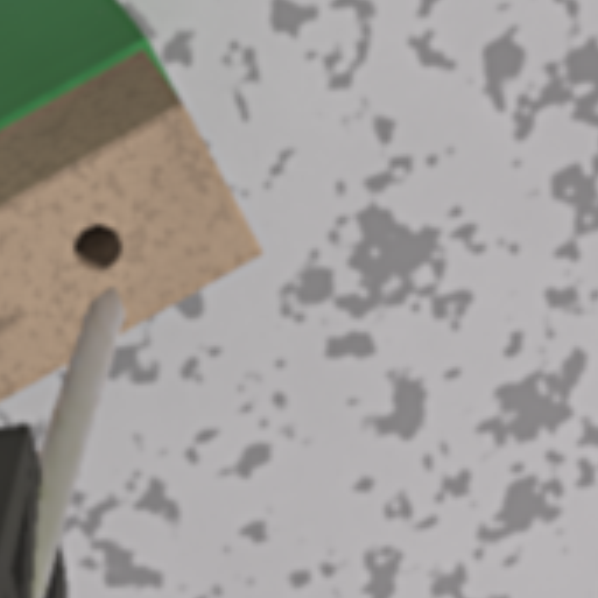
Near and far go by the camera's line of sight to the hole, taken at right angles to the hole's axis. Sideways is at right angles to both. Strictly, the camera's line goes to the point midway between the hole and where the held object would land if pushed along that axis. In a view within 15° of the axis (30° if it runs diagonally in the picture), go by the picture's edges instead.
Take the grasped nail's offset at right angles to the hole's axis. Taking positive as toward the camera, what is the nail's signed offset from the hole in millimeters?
-2 mm

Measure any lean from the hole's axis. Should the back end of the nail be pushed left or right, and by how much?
Right, 16.7°

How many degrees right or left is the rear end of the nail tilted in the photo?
16.7° left.

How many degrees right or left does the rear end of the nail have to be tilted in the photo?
16.7° right.
